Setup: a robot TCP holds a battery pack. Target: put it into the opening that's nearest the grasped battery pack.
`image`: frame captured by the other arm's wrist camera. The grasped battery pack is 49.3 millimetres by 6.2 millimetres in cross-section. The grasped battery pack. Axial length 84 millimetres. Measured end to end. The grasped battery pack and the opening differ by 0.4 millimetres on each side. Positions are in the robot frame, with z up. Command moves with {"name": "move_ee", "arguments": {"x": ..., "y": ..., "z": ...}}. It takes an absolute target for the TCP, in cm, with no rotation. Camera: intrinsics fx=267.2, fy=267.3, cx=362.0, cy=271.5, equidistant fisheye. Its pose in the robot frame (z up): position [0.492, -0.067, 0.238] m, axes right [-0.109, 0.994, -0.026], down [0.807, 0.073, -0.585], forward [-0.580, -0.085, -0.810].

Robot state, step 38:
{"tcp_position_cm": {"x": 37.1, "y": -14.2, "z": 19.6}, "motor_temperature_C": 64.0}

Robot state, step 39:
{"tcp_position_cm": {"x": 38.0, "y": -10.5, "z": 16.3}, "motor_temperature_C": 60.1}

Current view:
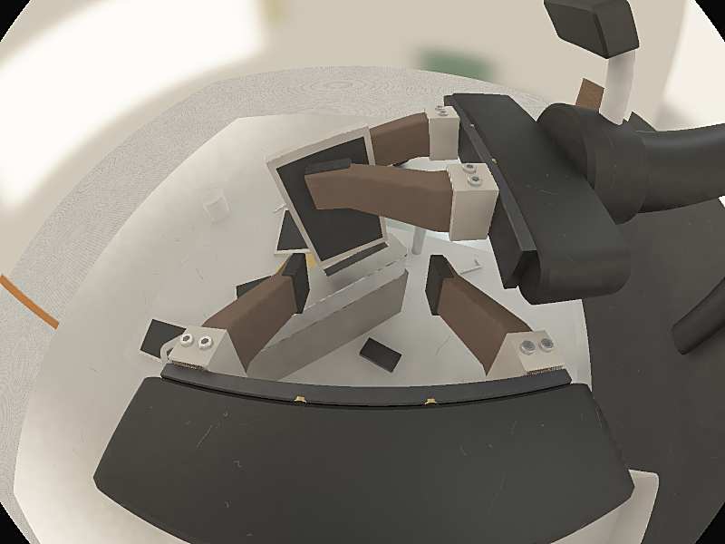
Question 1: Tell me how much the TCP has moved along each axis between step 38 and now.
{"x": 0.9, "y": 3.7, "z": -3.3}
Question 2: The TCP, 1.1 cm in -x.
{"name": "move_ee", "arguments": {"x": 36.9, "y": -10.5, "z": 16.3}}
